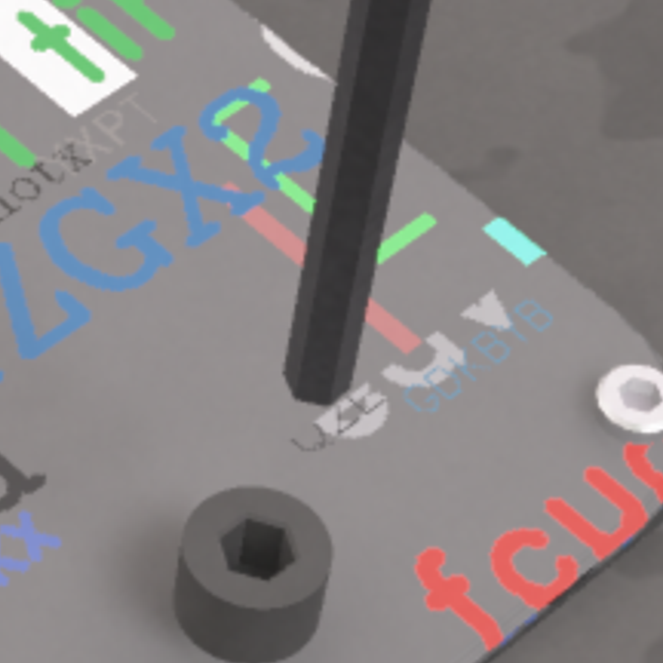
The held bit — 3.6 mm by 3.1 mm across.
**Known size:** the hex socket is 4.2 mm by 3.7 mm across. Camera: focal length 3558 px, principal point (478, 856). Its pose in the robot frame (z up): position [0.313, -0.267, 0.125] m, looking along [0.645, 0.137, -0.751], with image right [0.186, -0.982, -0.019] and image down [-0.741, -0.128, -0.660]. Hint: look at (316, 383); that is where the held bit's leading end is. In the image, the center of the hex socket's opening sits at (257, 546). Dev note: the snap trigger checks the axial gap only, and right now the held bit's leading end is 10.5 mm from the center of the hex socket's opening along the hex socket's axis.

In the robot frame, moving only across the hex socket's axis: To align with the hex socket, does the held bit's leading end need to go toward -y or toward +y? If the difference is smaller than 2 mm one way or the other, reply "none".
none
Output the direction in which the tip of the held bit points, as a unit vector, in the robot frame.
[0.12, 0.21, -0.97]
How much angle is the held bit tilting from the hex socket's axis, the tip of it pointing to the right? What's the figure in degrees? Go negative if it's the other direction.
0
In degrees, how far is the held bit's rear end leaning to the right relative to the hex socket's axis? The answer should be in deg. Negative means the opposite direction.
0
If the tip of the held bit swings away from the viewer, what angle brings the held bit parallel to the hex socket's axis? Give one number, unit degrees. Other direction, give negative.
0
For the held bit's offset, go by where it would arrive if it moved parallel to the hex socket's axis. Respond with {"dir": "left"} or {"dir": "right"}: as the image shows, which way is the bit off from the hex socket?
{"dir": "right"}
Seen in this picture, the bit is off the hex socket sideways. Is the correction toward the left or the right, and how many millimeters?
Toward the left, 1.5 mm
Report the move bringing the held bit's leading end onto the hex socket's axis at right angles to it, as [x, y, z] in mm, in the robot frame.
[-3.2, 1.2, -0.2]
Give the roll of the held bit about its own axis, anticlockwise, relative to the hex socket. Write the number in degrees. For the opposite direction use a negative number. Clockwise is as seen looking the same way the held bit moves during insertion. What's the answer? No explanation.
+4
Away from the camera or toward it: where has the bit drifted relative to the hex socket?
Away from it
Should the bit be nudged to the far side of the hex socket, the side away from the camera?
No
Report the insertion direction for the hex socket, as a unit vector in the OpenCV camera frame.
[-0.16, 0.52, 0.84]
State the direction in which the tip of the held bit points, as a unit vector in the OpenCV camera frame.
[-0.16, 0.52, 0.84]
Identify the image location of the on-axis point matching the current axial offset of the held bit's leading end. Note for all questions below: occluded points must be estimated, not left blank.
(279, 424)
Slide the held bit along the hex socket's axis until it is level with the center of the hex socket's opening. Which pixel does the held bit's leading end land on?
(292, 506)
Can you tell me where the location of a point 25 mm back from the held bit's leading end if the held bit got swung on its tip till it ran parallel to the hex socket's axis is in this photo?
(382, 37)
